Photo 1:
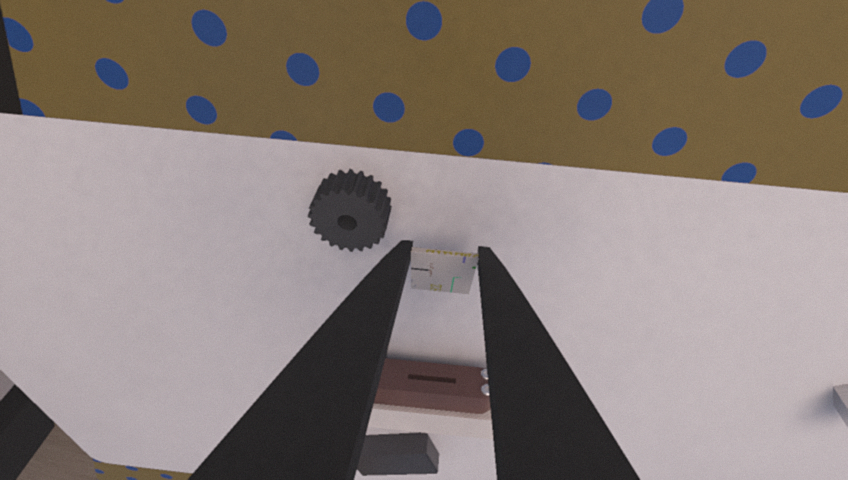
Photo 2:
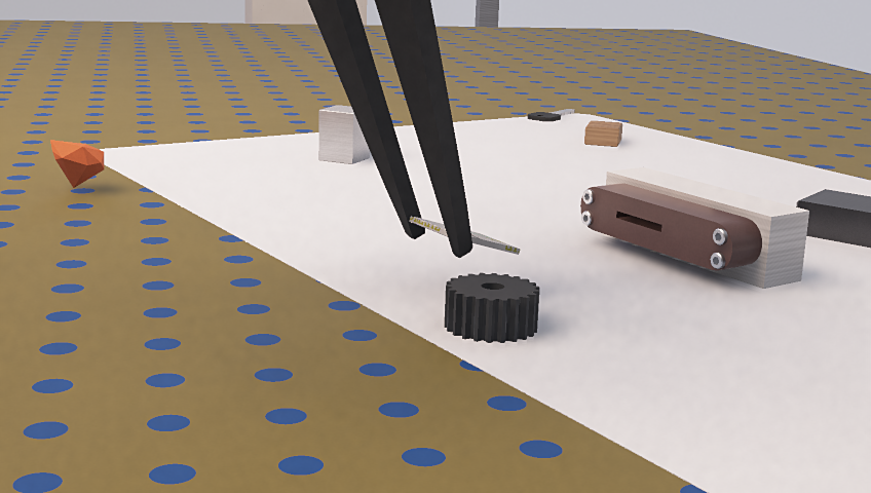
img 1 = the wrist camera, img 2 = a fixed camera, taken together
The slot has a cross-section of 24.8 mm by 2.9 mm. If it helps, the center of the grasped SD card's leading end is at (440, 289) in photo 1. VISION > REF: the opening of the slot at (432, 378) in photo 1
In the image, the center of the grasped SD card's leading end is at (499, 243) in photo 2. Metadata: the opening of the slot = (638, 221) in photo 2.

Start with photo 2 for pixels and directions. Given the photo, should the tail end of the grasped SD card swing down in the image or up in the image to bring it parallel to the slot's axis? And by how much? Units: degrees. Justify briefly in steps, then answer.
Leading end at (499, 243)
30 mm back along its center line: (433, 227)
If it were straight, that would be at (429, 254)
The difference has a component of 26.4 px up in the image
At about 2.93 px/mm, that's 26.4 / 2.93 = 9.0 mm
Its tail end leans asin(9.0 / 30) = 17° that way, so its leading end points down in the image
Answer: Down, 17 deg
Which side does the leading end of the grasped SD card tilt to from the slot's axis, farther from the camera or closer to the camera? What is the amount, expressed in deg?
Farther, 5 deg
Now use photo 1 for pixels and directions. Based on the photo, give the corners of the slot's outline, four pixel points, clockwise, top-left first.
(408, 373), (456, 378), (456, 383), (407, 378)
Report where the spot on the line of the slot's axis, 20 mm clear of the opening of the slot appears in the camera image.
(433, 356)
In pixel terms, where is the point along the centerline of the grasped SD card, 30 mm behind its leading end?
(444, 255)
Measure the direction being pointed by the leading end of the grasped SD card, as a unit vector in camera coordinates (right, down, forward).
[-0.02, 0.50, 0.86]
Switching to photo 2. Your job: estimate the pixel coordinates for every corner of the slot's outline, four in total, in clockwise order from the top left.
(616, 210), (661, 224), (661, 232), (616, 217)
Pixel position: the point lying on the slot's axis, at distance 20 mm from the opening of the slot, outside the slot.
(599, 227)
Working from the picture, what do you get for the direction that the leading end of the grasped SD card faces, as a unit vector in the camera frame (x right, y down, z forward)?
[0.78, 0.19, 0.60]
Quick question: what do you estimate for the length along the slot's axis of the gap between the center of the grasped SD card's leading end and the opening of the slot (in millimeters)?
67.3 mm
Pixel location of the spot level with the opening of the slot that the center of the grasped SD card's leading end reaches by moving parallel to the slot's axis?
(637, 222)
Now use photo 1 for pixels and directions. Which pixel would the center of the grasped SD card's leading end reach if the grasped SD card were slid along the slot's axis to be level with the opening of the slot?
(433, 377)
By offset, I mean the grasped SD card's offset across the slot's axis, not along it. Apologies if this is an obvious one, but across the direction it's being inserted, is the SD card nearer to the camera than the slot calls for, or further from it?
further
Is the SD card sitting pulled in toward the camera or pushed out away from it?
Pushed out away from the camera, 0.7 mm.
